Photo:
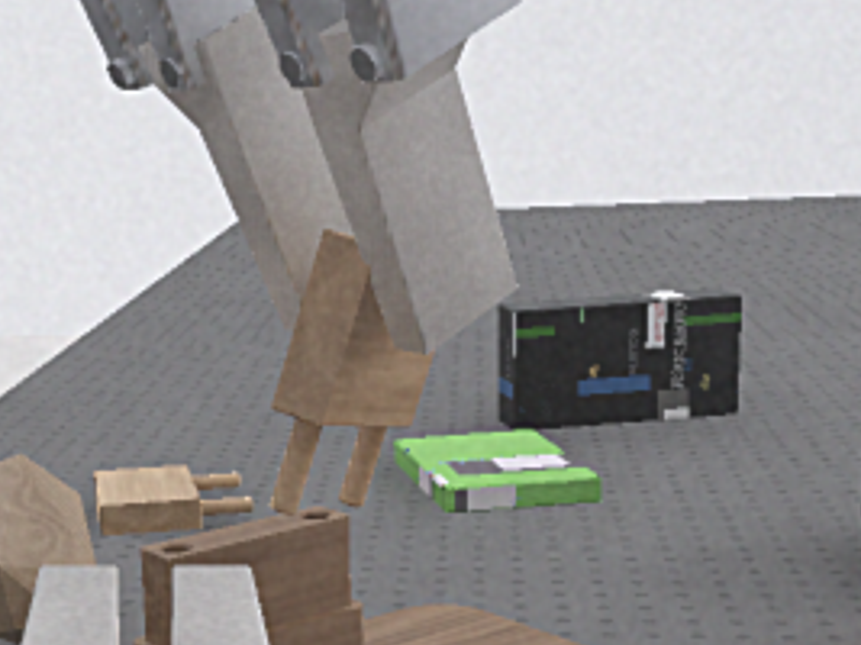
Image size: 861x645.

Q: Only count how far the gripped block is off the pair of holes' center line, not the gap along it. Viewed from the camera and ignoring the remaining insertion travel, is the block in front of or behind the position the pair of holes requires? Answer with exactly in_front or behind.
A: in_front
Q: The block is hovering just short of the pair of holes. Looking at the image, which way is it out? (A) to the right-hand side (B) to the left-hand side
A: A
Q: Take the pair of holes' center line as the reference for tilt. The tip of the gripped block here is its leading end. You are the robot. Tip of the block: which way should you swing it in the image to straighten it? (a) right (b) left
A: a
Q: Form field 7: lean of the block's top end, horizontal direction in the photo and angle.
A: Right, 18°
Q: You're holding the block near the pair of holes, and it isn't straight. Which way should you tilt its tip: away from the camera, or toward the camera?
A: away
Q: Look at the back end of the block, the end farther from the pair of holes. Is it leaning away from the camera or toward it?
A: Away
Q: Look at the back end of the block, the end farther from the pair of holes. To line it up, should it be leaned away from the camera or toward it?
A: Toward it
